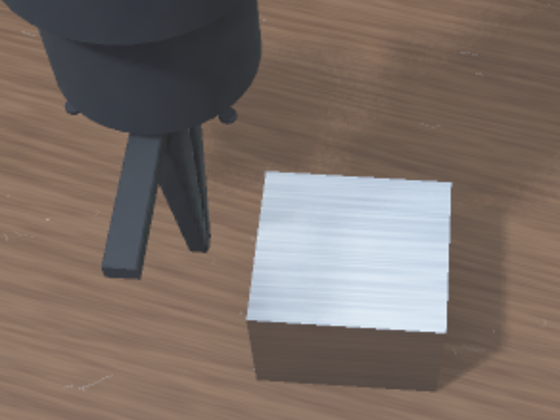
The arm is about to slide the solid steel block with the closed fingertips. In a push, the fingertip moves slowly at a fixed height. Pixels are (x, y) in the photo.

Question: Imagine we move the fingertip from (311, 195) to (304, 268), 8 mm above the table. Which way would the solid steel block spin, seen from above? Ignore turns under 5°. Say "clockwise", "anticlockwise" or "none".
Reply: anticlockwise
